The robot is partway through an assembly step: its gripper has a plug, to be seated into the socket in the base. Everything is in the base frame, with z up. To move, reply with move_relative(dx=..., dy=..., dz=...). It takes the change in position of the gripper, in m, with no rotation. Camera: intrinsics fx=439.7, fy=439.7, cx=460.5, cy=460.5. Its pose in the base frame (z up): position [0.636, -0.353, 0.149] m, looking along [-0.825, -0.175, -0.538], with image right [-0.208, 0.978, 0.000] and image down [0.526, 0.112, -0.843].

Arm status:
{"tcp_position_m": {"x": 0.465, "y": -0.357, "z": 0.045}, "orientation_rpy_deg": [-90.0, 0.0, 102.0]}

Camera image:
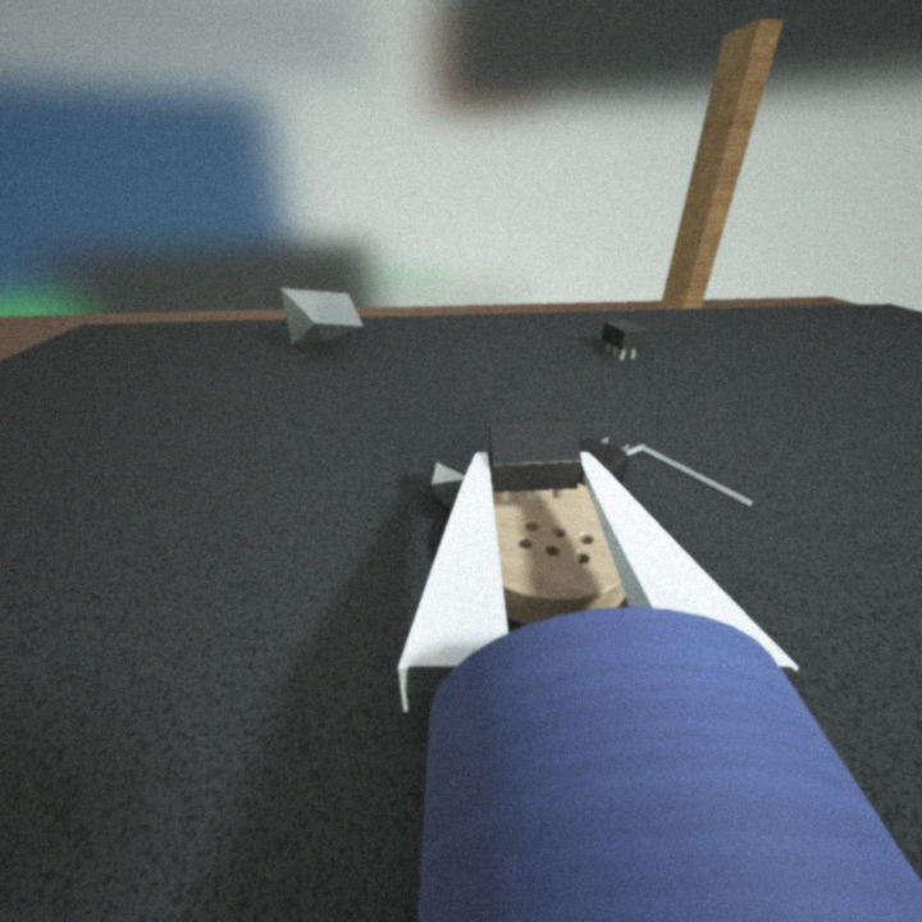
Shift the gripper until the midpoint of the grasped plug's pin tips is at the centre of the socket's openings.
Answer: move_relative(dx=0.025, dy=0.014, dz=-0.009)

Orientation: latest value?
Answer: [-90.0, 0.0, 102.0]

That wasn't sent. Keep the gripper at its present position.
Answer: move_relative(dx=0.000, dy=0.000, dz=0.000)
